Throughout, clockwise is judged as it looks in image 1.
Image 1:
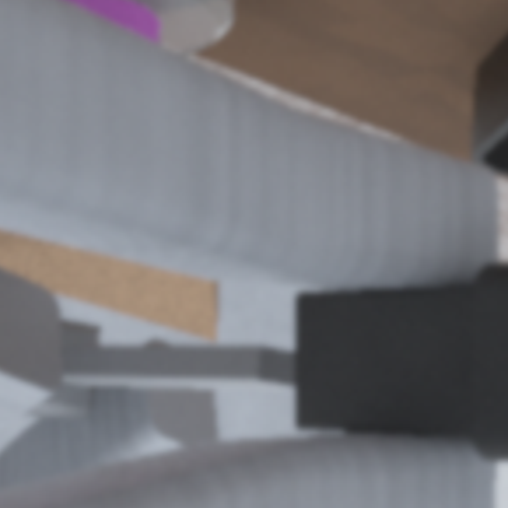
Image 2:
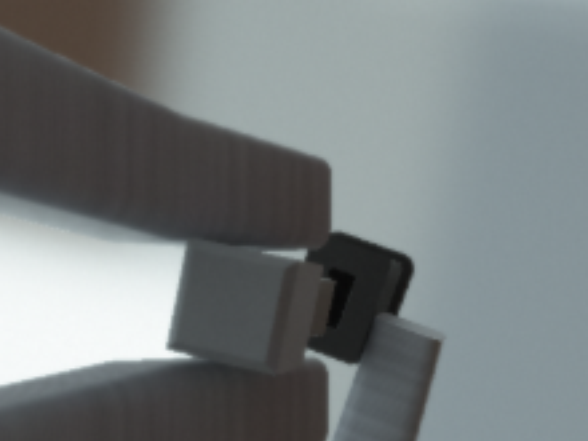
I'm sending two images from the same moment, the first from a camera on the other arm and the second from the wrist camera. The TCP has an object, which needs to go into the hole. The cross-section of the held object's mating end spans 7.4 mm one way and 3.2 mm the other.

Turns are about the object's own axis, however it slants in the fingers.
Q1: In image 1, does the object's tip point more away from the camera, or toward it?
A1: toward

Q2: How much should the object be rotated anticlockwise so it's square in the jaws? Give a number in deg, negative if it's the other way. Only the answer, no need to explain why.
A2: -11

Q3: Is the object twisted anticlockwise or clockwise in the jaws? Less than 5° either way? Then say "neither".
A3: anticlockwise
